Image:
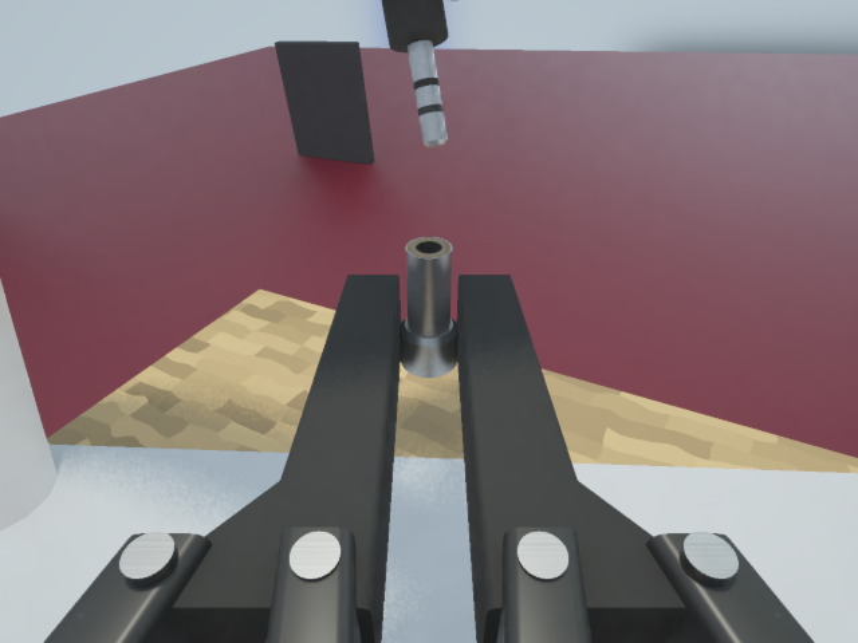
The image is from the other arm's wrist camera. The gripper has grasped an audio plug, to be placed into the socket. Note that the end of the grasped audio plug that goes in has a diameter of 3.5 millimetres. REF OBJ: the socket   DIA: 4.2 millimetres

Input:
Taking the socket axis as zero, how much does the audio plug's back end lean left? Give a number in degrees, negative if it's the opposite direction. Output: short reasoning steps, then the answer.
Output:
Tip at [436, 145]
10 mm back along its center line: [424, 71]
If it were straight, that would be at [436, 69]
The difference has a component of 13.0 px left
At about 7.43 px/mm, that's 13.0 / 7.43 = 1.7 mm
Its back end leans asin(1.7 / 10) = 10° that way, so its tip points right
Answer: 10
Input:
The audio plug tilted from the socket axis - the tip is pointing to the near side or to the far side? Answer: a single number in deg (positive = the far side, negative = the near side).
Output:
-26
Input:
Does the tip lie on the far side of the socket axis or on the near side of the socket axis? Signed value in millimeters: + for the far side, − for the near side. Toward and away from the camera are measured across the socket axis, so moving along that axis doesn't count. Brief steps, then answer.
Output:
Tip at [436, 145], socket at [428, 247]
Gap along the axis ≈ 16.0 mm
Pushed straight in, it lands at [435, 246]
Its miss has a component of 1.3 px to the far side
Scale that way ≈ 2.99 px/mm
Offset = 1.3 / 2.99 = 0.4 mm
Answer: 0.4
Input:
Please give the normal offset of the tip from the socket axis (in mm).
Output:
1.1
